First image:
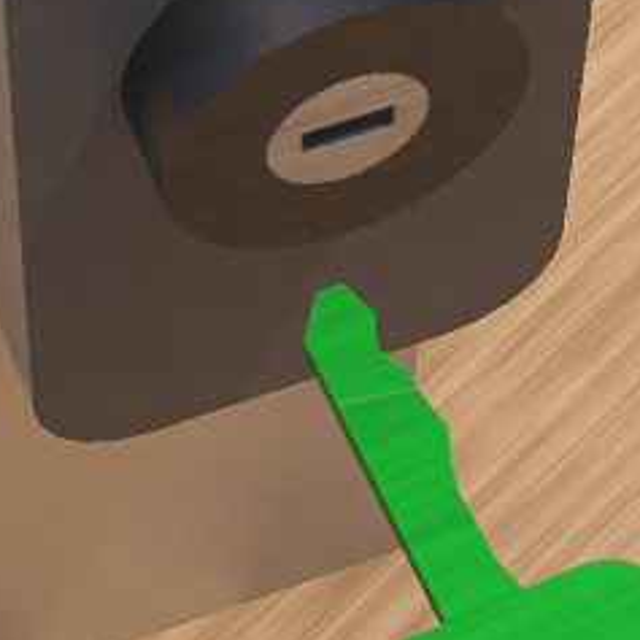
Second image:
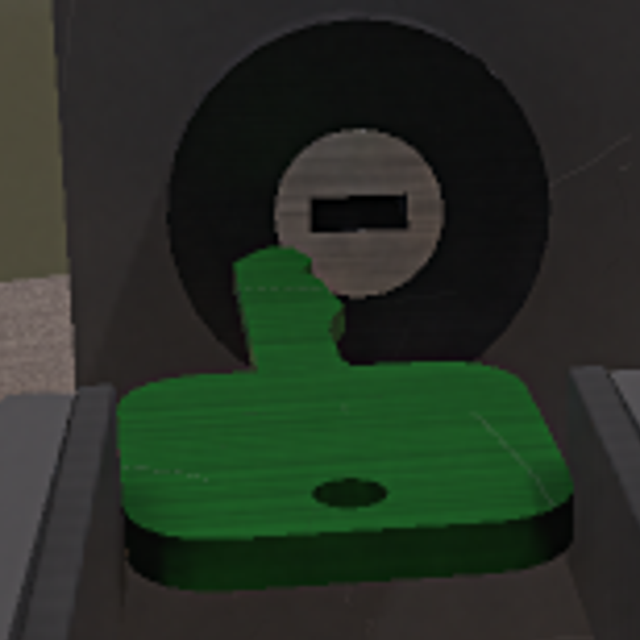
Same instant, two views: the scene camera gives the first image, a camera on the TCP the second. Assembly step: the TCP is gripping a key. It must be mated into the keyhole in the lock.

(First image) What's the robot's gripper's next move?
Tilt the key's back end 9° to the near side, pivoting on its tip. Shift the key 6.3 mm right. Then push it straight in.
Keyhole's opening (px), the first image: (348, 128)
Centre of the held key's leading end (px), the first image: (328, 293)
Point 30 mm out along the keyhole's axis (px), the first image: (509, 466)
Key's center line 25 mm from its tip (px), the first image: (482, 597)
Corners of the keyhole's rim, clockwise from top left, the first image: (300, 133), (395, 103), (394, 124), (300, 154)
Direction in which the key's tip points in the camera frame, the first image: [-0.43, -0.82, 0.38]
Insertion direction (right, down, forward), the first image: [-0.37, -0.77, 0.51]
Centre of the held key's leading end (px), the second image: (278, 261)
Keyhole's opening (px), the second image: (358, 213)
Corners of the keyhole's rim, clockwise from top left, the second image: (309, 197), (407, 194), (408, 229), (310, 233)
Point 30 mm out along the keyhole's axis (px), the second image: (379, 287)
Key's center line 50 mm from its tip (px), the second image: (361, 556)
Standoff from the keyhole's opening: 11.8 mm
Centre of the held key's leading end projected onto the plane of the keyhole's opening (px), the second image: (277, 233)
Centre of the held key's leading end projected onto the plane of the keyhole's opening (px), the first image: (268, 164)

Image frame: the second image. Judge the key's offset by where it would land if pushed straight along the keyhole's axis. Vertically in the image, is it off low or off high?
Low
